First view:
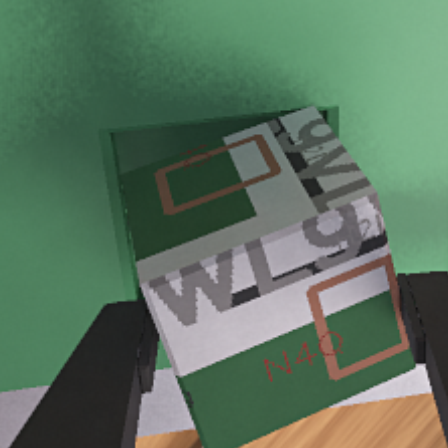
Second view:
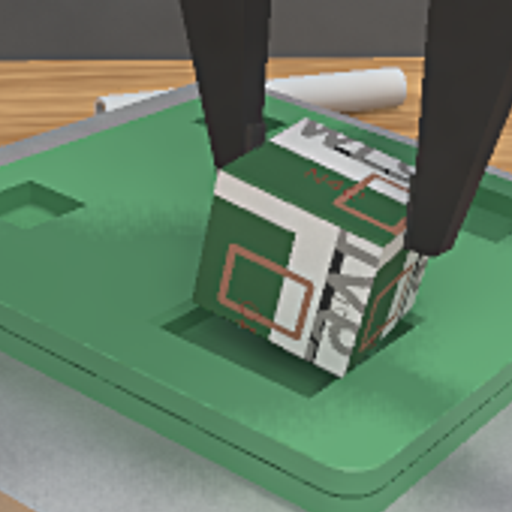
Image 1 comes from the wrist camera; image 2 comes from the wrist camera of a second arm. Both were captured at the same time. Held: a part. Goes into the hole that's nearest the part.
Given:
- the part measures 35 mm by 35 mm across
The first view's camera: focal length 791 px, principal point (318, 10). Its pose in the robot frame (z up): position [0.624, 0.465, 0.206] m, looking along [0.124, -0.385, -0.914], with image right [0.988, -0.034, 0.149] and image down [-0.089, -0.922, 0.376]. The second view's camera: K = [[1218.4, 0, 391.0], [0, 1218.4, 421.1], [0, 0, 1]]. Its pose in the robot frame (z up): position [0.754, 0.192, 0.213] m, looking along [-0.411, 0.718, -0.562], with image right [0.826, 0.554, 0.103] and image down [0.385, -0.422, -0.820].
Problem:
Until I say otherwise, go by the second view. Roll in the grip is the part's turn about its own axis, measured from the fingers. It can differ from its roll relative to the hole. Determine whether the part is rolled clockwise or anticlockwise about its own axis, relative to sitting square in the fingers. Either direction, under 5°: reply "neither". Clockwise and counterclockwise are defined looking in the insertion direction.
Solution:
Anticlockwise
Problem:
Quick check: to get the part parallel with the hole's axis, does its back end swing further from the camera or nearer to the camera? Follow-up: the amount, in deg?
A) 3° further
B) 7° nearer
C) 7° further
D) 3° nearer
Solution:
A
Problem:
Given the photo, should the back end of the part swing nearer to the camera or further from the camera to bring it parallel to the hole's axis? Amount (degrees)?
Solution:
Further, 3°
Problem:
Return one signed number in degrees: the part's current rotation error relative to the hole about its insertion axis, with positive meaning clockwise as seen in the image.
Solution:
-10
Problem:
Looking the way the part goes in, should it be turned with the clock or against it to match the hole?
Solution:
With it
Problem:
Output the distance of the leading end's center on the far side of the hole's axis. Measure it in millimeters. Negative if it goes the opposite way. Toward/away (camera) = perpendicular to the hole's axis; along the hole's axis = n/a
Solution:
0.0
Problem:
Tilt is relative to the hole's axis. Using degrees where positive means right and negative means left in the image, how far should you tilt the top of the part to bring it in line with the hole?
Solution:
-9°
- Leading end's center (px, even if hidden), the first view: (243, 216)
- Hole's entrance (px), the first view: (229, 215)
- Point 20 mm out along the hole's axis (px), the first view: (235, 290)
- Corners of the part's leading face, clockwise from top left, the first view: (126, 174), (309, 108), (345, 253), (180, 320)
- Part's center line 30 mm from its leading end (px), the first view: (289, 327)
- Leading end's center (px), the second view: (305, 307)
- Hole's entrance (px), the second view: (289, 320)
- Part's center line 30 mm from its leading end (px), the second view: (340, 181)
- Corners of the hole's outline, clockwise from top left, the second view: (157, 321), (274, 259), (416, 319), (307, 392)
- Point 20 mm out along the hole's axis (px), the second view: (295, 234)
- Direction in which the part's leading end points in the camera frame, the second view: [-0.27, 0.76, 0.59]
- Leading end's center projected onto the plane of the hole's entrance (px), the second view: (304, 321)
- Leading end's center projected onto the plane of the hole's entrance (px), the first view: (242, 205)
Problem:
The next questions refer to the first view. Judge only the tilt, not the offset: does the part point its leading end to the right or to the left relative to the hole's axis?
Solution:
Left
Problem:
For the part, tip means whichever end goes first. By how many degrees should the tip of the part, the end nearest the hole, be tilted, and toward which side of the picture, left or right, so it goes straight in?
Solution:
10° to the right
